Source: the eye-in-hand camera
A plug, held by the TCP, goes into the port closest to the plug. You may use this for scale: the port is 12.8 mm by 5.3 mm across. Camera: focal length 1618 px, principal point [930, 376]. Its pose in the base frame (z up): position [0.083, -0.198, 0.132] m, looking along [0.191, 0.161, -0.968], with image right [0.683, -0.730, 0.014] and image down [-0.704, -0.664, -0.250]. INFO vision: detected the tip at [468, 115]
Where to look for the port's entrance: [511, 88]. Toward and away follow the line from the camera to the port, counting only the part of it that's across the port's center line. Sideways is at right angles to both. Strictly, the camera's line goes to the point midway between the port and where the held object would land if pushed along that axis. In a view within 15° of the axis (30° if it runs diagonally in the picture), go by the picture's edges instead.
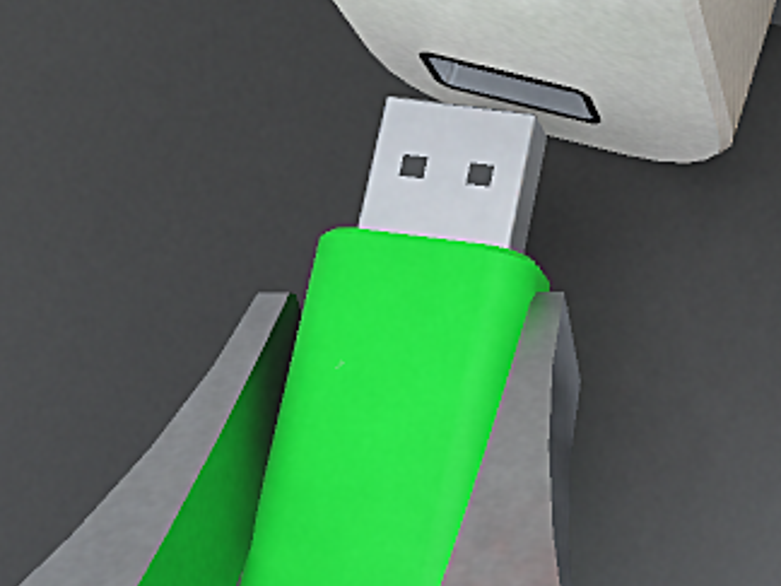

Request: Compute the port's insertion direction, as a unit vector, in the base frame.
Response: [0.88, 0.48, 0.00]
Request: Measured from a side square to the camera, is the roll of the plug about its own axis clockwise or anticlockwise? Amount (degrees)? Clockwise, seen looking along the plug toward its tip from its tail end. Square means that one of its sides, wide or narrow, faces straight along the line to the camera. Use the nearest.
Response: anticlockwise, 19.0°
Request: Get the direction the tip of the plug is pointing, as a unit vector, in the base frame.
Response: [0.81, 0.59, 0.00]
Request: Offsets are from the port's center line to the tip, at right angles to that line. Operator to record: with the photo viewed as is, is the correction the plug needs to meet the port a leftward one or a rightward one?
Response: Rightward
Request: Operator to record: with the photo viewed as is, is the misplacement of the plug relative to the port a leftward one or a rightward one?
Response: Leftward
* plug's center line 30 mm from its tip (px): [391, 479]
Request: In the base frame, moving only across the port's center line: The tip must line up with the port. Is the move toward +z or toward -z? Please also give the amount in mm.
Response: -z, 0.5 mm
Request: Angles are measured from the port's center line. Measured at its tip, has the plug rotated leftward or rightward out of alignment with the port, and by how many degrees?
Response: Leftward, 6.9°
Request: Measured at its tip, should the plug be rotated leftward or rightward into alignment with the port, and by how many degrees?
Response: Rightward, 6.9°
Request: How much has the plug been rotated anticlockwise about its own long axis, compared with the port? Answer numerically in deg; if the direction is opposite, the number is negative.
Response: 0.0
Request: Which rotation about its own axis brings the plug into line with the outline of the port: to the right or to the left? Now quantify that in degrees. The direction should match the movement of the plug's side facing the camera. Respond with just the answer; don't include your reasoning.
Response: 0.0°
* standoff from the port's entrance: 3.3 mm
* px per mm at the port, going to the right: 12.9
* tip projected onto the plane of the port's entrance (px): [481, 78]
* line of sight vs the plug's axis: 69.5°
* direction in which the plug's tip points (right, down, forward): [0.12, -0.96, 0.25]
